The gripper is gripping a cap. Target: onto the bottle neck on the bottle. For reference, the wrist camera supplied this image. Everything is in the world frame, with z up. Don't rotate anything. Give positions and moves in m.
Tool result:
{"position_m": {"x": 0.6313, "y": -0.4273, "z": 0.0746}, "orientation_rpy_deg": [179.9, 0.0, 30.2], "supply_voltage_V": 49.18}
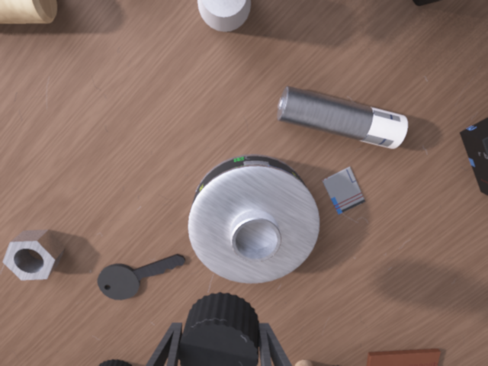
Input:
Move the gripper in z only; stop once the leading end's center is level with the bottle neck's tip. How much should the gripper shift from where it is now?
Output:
{"x": 0.0000, "y": 0.0000, "z": -0.0332}

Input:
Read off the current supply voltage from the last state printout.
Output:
49.18 V
